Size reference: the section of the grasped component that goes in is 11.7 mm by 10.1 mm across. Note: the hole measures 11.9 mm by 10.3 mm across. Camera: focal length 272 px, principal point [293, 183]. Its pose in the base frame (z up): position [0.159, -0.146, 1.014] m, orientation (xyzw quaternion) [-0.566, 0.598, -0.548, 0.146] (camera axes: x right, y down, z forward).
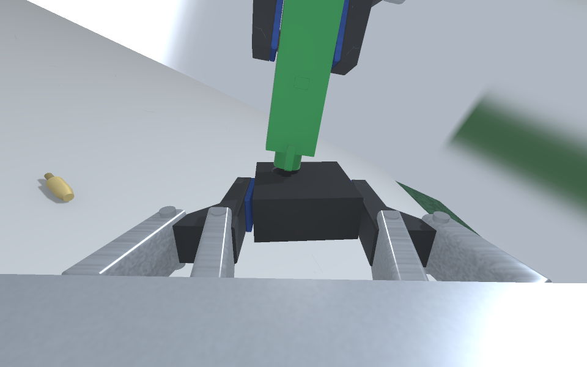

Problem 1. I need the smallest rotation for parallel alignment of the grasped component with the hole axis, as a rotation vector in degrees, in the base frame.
[-10, -3, 3]
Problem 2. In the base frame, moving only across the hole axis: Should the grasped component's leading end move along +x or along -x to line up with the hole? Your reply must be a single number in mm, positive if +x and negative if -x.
+5
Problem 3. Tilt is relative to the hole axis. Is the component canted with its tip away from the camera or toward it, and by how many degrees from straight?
Tip toward the camera, 7°
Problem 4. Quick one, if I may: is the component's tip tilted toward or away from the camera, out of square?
Toward
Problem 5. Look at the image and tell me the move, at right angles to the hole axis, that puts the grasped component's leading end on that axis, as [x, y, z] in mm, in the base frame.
[5.0, -1.4, -0.3]
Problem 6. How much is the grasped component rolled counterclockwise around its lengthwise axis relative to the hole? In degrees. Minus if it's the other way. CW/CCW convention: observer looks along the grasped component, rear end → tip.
0
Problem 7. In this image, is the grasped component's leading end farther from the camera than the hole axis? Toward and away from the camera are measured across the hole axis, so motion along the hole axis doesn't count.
No
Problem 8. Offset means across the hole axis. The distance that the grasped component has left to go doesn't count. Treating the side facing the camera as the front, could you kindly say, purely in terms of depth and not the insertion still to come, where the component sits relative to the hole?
In front of it
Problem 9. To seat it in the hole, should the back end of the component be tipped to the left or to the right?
left
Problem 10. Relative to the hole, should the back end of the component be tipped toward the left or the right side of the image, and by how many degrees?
Toward the left side, 8 degrees
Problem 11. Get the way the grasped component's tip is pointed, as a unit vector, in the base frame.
[-0.22, -0.23, -0.95]
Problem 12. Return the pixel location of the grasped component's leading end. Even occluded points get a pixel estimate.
[286, 166]
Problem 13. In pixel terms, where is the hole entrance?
[285, 170]
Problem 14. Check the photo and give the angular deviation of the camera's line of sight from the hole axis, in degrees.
70
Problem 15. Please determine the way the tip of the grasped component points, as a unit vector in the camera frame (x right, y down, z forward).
[-0.16, 0.95, 0.27]
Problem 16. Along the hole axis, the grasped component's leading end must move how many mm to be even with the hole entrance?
3 mm
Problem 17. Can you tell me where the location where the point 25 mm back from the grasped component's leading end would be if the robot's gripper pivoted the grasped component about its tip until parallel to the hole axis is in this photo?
[287, 98]
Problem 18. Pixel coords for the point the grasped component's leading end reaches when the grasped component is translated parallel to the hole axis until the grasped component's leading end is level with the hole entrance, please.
[286, 174]
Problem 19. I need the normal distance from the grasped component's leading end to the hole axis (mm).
5
